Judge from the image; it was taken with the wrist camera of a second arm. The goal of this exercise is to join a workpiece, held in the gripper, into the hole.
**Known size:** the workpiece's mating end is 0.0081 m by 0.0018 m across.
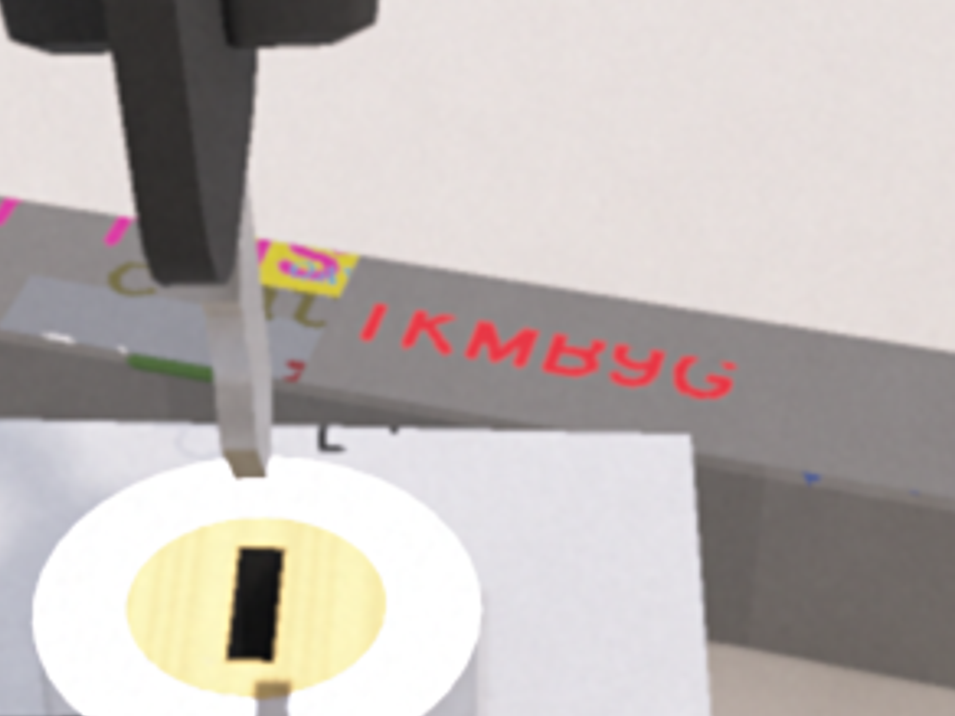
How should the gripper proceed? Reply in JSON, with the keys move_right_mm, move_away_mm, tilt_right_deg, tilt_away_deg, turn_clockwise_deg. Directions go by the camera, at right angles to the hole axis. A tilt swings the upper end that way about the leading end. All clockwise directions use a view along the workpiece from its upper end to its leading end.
{"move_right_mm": -0.2, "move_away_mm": -1.0, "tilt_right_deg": 3, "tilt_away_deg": 2, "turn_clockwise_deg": 0}
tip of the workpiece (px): (252, 465)
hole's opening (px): (255, 603)
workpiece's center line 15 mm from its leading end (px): (224, 234)
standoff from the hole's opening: 8.8 mm
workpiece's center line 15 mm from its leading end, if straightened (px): (241, 227)
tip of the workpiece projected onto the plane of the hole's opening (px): (258, 591)
